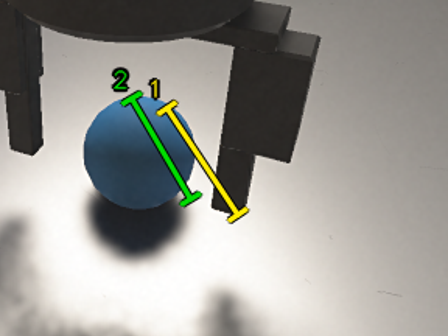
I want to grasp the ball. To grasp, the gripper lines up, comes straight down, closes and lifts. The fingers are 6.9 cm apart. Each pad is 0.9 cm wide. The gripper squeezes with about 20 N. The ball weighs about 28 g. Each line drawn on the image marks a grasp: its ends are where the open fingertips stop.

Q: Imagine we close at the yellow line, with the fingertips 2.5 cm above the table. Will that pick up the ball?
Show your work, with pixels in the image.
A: Open fingertips: [167, 108] and [237, 214]
Way in: clear.
The fingers overlap it by 1.2 cm from their tips.
They only catch its edge, so the first finger pushes it aside.
Answer: No
